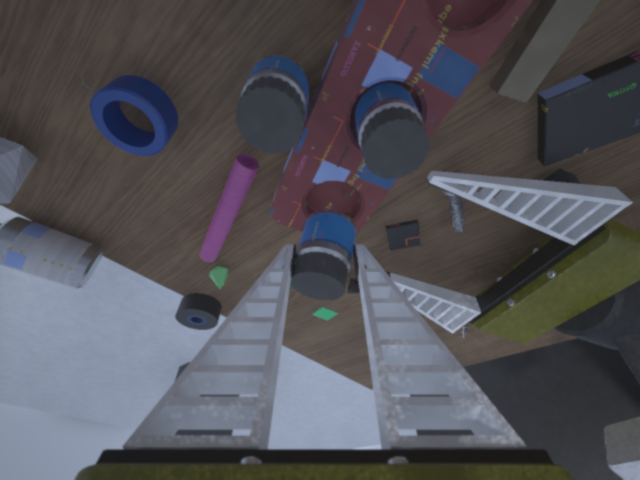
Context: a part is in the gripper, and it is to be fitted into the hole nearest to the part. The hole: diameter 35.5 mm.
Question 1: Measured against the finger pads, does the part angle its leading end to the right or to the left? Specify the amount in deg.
11° right
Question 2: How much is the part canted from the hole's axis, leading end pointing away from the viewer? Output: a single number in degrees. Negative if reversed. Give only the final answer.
-6
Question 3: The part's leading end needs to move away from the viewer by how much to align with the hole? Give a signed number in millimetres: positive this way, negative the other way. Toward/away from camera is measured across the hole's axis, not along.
+0.1
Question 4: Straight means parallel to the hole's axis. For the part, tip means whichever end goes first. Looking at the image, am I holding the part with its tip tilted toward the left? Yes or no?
No
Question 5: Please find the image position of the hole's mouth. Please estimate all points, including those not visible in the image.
[333, 206]
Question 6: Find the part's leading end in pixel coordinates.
[331, 225]
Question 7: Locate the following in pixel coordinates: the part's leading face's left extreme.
[310, 222]
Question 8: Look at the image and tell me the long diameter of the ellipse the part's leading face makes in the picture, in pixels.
43
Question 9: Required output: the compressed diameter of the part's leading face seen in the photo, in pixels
28
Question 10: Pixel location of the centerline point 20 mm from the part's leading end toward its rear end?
[325, 252]
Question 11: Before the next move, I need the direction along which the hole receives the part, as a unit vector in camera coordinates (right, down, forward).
[0.00, -0.72, 0.69]
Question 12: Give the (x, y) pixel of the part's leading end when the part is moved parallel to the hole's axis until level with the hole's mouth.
[331, 206]
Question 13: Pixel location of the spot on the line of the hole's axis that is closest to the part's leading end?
[333, 225]
